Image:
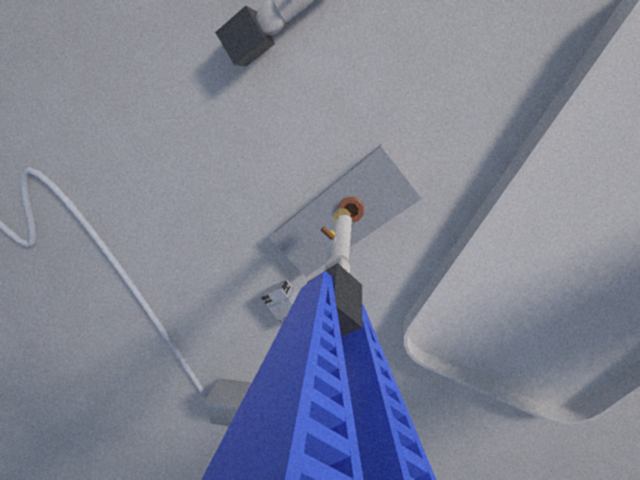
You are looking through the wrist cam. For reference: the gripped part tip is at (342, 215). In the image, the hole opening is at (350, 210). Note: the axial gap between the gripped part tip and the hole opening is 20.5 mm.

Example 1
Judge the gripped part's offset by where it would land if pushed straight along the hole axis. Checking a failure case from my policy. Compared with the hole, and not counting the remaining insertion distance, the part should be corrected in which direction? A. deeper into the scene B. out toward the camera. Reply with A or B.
A
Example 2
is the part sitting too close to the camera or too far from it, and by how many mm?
too close to the camera, 3.9 mm
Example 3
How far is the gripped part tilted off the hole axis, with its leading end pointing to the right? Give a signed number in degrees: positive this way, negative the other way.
-8.3
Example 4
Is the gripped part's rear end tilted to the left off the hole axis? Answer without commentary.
no
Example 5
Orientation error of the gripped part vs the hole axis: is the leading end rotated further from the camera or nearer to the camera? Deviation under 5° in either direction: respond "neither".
nearer
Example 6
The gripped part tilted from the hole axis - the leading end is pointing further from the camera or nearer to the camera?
nearer
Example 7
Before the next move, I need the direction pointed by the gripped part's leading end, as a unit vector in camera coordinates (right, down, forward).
[0.10, -0.59, 0.80]
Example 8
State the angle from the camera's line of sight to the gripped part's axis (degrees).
32.0°
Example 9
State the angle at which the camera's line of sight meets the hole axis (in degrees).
22.0°
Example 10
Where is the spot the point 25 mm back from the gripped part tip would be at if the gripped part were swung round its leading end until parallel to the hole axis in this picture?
(334, 233)
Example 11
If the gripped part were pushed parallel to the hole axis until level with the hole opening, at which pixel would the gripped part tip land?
(347, 203)
